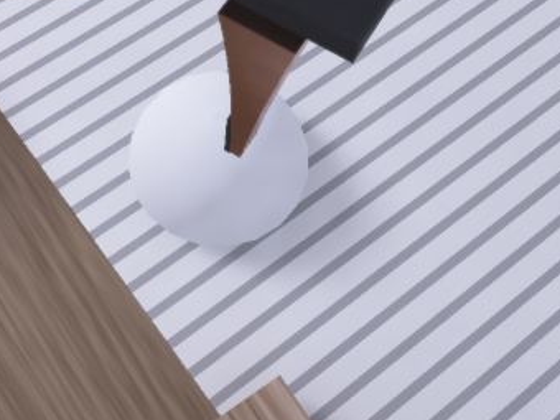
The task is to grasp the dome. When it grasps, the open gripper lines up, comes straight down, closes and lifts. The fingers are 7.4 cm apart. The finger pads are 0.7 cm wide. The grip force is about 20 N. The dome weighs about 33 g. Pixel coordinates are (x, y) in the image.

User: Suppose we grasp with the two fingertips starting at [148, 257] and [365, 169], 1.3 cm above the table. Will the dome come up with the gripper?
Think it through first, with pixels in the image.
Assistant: Way in: clear.
The fingers overlap it by 0.6 cm from their tips.
They meet a corner or a slope.
That's too steep for friction to hold.
Answer: No.
